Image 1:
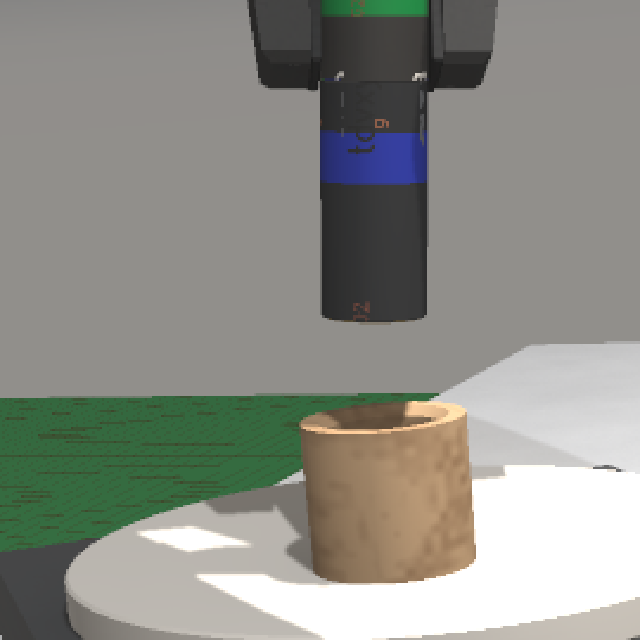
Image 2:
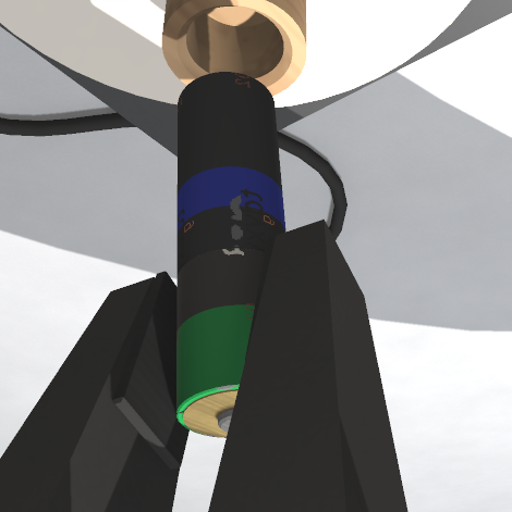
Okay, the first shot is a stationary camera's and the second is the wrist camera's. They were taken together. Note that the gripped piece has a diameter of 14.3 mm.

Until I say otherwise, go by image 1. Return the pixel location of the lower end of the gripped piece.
(374, 317)
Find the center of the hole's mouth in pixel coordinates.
(382, 417)
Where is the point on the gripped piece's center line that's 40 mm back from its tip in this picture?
(373, 11)
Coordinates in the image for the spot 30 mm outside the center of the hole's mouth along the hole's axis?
(364, 194)
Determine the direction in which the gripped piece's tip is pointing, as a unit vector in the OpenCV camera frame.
[-0.01, 0.97, 0.24]
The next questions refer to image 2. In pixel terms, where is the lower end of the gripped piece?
(226, 106)
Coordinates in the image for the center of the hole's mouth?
(235, 51)
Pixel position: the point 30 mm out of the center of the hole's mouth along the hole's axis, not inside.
(227, 202)
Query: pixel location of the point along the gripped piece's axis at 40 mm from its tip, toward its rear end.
(236, 340)
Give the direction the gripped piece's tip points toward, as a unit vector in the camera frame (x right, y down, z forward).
[-0.12, -0.83, 0.55]
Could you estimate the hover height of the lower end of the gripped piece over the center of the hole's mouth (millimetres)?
13.4 mm
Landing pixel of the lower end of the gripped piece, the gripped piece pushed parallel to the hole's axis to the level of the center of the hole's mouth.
(230, 43)
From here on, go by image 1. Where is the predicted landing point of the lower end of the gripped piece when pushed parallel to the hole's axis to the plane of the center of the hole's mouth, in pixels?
(382, 414)
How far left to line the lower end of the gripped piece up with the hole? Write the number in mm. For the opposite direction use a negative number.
0.0
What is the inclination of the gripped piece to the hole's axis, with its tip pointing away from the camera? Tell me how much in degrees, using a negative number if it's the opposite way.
0
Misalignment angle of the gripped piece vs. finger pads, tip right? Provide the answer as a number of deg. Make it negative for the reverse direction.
0
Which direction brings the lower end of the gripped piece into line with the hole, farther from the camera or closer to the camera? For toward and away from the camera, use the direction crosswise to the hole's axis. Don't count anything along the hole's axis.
Closer
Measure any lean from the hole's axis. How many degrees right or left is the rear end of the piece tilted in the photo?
5° right.
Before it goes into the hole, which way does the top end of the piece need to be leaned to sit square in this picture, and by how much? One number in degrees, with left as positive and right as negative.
5°
